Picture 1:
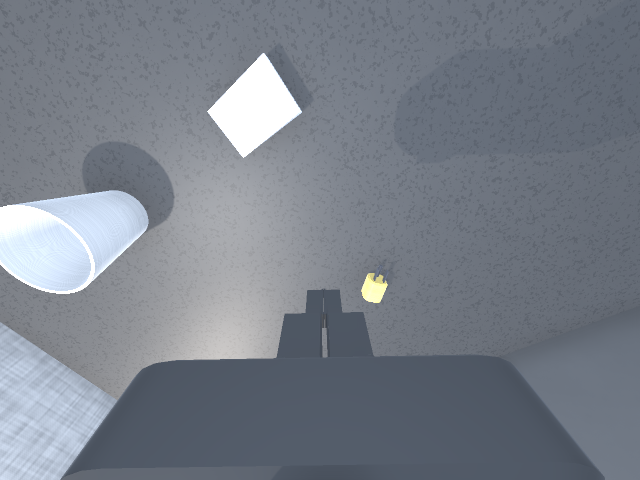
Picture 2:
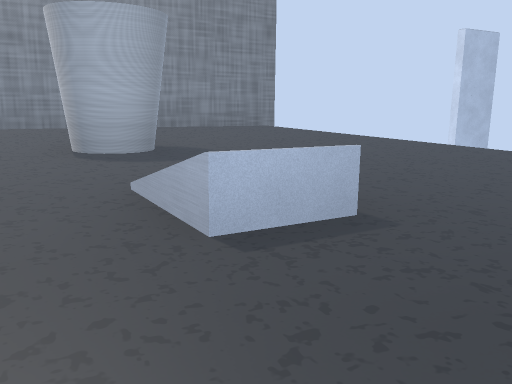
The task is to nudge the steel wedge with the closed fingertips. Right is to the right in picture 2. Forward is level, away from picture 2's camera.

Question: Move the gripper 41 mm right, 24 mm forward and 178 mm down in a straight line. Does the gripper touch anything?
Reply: Yes.
